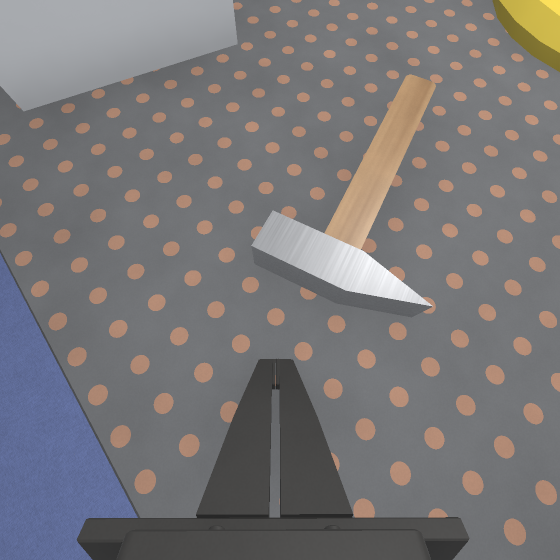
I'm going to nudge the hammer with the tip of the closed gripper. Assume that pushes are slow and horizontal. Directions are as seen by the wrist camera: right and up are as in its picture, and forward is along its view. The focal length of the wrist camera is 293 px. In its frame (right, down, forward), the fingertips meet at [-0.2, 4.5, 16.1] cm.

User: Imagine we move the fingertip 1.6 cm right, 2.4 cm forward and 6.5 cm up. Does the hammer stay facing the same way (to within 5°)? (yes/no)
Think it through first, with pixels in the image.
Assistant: The push goes from [275, 361] to [301, 247].
In the image, it goes mostly up.
The center of mass is at [329, 255]. Projected to the push's height, it's at [327, 260].
The push's line passes left of the center of mass.
Pushing up, left of the center of mass, turns it clockwise.
Answer: no
